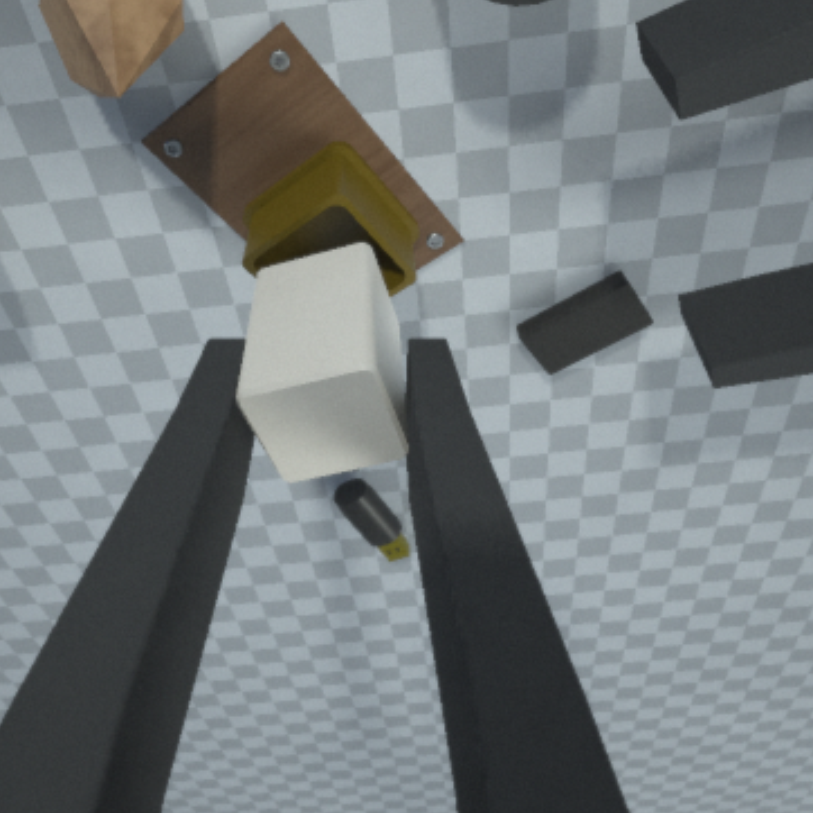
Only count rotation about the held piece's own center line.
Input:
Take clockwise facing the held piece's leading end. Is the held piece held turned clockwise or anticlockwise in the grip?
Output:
Clockwise
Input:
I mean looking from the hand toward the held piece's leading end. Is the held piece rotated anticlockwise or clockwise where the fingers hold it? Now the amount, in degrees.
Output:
16.8° anticlockwise
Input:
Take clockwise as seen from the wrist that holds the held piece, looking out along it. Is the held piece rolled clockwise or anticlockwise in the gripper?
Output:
Anticlockwise
